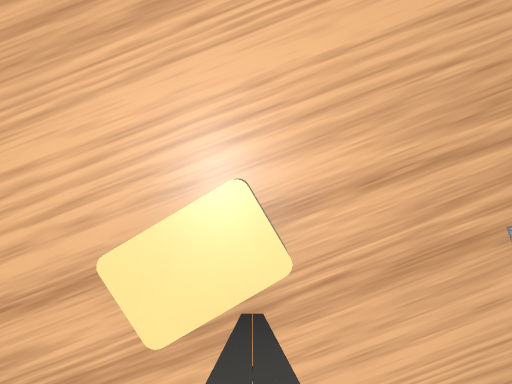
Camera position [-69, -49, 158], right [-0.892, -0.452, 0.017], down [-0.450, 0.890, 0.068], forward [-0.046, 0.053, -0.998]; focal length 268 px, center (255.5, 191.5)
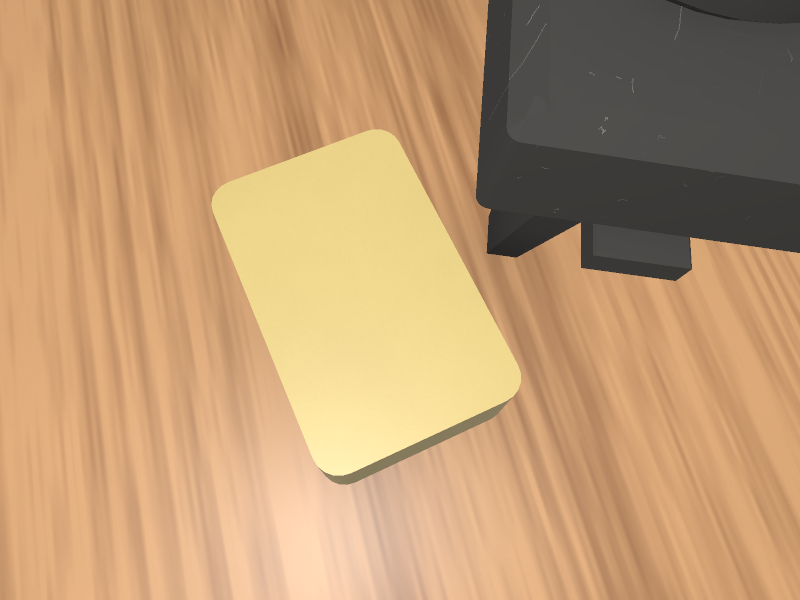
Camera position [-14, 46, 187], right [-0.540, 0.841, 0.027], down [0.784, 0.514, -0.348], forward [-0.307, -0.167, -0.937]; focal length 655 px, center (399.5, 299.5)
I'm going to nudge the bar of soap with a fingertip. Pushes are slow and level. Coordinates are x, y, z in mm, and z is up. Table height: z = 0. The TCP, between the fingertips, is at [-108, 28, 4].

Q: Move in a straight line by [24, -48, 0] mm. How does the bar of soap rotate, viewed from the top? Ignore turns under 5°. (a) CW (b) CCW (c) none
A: b

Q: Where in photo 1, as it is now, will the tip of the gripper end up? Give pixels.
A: [253, 230]

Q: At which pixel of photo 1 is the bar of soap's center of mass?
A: [199, 258]
